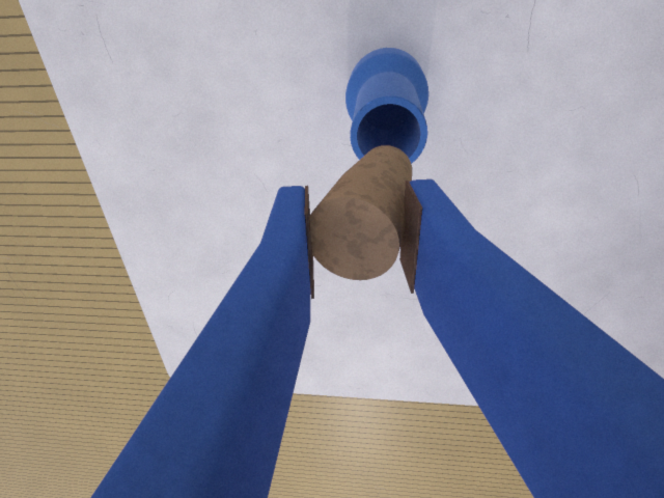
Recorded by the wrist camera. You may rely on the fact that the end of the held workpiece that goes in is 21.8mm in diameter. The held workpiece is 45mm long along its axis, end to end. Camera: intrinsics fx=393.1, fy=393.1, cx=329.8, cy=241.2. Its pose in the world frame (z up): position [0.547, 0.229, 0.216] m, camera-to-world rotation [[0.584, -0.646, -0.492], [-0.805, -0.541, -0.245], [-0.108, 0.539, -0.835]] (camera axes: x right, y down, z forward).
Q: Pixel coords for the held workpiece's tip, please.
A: [386, 170]
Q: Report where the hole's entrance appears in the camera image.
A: [388, 136]
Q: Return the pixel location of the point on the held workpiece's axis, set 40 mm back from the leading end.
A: [355, 231]
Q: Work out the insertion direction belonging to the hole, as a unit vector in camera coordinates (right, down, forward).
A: [0.11, -0.54, 0.84]
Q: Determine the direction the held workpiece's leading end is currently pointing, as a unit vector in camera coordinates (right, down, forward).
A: [0.30, -0.52, 0.80]
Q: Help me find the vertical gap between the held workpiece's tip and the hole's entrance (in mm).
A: 16.8 mm
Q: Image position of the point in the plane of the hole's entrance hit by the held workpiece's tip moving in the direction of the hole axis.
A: [385, 152]
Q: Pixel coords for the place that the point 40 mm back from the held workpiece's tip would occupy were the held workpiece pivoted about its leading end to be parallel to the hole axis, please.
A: [388, 234]
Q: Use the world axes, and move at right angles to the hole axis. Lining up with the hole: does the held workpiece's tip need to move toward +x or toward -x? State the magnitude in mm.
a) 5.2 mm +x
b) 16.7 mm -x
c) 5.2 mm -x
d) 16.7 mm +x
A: a
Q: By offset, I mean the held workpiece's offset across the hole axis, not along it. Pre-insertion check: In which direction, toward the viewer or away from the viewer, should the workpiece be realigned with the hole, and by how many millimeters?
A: Toward the viewer, 6.0 mm
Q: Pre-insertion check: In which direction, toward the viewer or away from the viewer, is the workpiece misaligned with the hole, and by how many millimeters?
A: Away from the viewer, 6.0 mm
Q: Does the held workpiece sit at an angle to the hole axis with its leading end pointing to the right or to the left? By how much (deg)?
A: Right, 11 degrees
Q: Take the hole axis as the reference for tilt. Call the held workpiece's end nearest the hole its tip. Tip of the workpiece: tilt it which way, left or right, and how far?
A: 11° to the left
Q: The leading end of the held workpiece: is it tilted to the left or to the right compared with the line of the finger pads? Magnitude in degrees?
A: Right, 20 degrees
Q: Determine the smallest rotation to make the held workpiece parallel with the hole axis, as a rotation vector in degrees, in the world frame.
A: [9, 7, 0]
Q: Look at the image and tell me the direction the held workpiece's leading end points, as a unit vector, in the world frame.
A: [0.12, -0.16, -0.98]
